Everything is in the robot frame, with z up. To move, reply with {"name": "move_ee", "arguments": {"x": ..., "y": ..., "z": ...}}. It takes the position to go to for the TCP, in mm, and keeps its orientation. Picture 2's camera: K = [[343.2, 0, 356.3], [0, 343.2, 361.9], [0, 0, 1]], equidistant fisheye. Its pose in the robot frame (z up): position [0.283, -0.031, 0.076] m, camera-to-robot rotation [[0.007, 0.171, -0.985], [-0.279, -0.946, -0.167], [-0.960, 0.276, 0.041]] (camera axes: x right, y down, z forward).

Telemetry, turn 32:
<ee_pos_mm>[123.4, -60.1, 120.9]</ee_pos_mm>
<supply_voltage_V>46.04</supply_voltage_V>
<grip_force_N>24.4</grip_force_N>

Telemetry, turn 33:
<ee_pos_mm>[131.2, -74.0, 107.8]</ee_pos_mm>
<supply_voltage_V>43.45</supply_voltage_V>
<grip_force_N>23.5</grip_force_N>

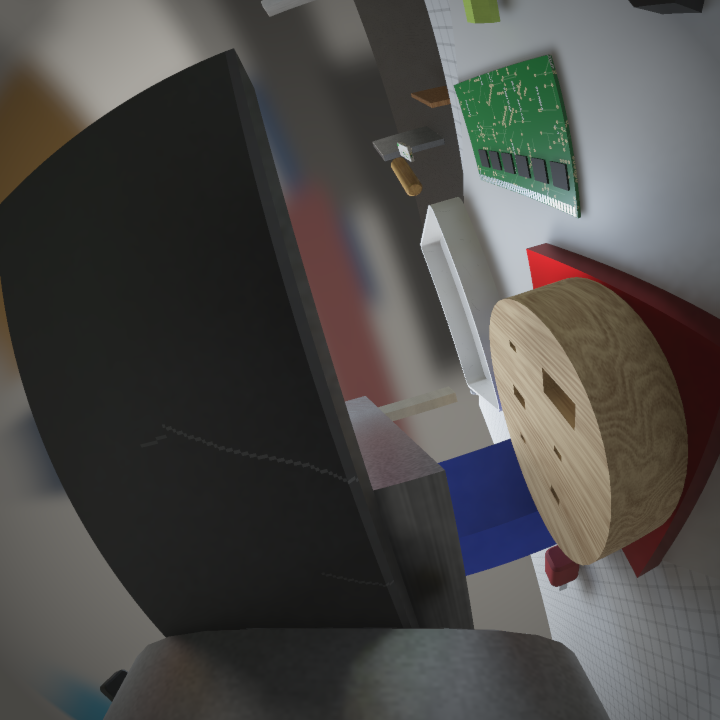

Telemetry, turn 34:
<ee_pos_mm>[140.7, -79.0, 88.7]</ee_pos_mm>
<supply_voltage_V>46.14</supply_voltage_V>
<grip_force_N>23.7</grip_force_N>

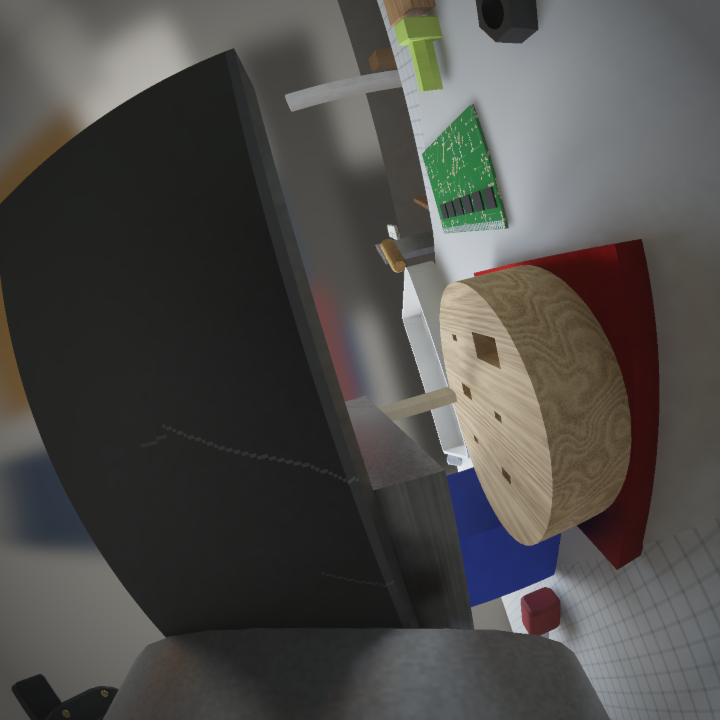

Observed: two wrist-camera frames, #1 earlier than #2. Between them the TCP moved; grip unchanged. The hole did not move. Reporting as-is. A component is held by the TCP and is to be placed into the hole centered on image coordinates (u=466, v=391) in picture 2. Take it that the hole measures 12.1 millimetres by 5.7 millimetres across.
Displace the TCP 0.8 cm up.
{"name": "move_ee", "arguments": {"x": 140.7, "y": -79.0, "z": 96.7}}
